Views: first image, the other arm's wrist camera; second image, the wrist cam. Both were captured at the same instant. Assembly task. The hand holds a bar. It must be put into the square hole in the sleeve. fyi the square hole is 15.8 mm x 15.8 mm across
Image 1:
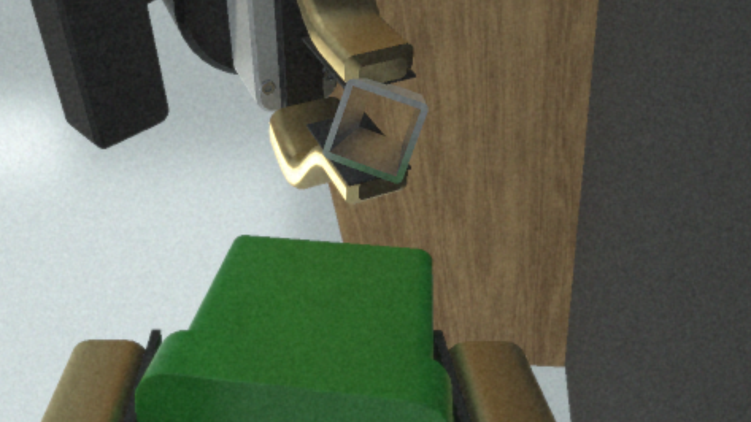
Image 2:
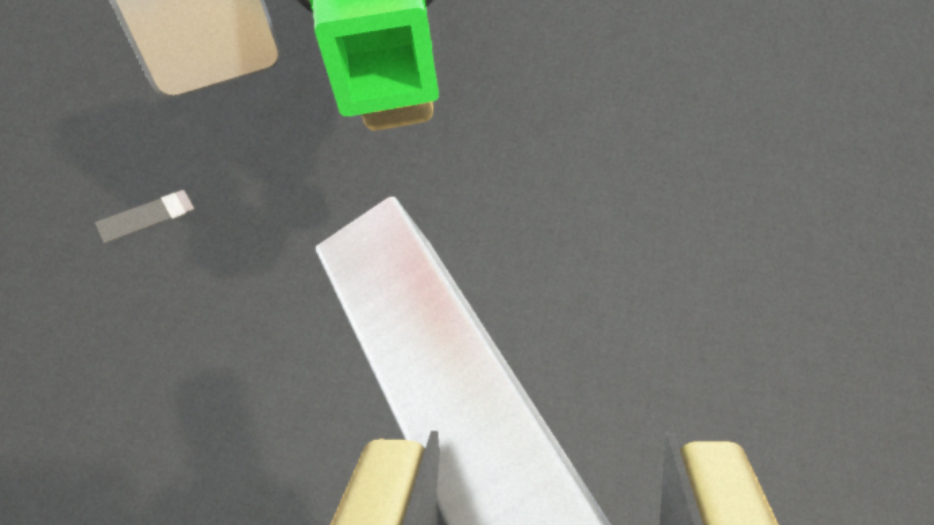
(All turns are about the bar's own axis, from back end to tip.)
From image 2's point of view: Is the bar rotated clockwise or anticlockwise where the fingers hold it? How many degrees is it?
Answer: 17.2° anticlockwise
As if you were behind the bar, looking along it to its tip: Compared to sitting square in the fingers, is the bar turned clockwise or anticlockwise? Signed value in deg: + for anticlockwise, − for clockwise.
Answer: 17.2
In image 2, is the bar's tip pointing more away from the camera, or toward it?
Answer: away
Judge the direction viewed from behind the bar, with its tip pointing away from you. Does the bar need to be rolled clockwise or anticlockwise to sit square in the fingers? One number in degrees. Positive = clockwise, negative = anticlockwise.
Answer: 17.2
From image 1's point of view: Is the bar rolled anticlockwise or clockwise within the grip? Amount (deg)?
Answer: 17.2° clockwise
